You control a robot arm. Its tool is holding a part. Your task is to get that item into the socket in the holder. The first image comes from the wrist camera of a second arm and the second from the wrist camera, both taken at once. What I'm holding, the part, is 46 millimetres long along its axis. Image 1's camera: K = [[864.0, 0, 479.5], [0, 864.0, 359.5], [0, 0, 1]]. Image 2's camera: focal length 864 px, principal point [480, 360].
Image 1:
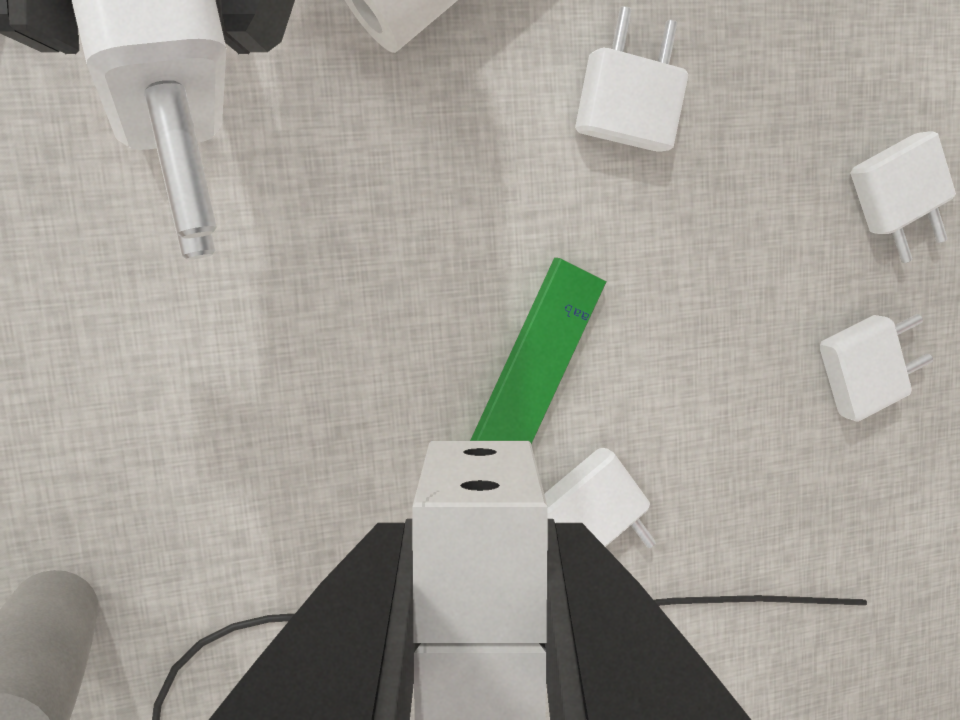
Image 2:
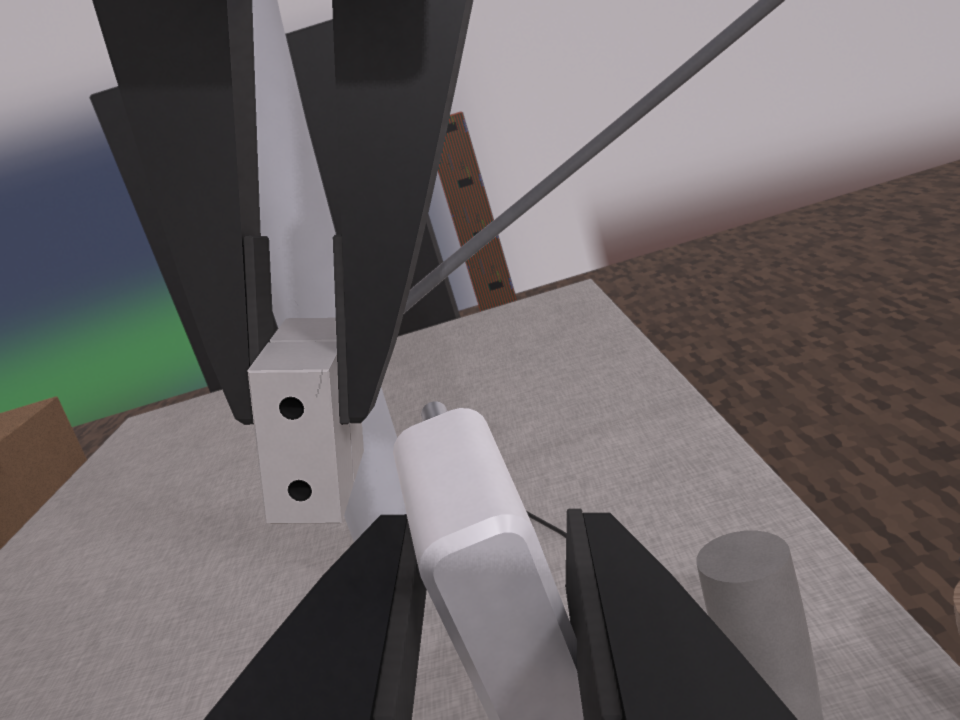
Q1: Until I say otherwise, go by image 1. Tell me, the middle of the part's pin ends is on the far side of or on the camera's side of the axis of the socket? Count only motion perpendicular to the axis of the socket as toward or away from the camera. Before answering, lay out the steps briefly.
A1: Image 1: tip at [198, 246], socket at [479, 467]
Image 2: tip at [452, 457], socket at [295, 450]
Let g be the gap along the axis, d the offset away from image 1's camera, and s the offset to the right in image 1
s ≈ -36.0 mm
In image 1 it looks 26.7 mm out along the axis: 0.97 g + 0.24 d + 0.04 s = 26.7
In image 2 it looks 24.2 mm across the axis (right is positive): 0.59 d - 0.81 s = 24.2
Solving: g = 31.1 mm, d = -8.4 mm
So: camera's side

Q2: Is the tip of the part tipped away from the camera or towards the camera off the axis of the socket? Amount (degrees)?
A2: 6° towards

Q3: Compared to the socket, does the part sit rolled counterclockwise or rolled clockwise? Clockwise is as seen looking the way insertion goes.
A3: counterclockwise

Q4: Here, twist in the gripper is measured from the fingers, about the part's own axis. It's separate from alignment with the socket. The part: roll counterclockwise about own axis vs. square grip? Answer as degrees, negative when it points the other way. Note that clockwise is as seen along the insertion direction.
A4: +18

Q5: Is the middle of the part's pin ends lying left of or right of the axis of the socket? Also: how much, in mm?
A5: 36.0 mm left

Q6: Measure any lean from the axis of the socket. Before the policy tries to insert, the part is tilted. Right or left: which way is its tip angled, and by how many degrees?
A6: Right, 11 degrees

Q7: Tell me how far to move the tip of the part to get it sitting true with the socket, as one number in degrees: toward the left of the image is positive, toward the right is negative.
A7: 11°
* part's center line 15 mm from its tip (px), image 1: [170, 125]
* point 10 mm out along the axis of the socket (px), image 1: [479, 397]
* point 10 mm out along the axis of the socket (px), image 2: [285, 472]
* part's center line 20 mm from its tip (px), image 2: [476, 525]
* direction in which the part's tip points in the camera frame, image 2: [-0.20, -0.40, 0.89]
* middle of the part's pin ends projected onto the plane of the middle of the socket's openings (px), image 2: [459, 388]
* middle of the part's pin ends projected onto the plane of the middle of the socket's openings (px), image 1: [208, 493]

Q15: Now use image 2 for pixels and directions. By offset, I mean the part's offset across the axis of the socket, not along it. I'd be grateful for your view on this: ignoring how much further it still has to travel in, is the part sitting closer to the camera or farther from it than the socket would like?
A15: closer

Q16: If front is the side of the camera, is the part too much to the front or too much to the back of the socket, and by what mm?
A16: Too much to the front, 23.6 mm.
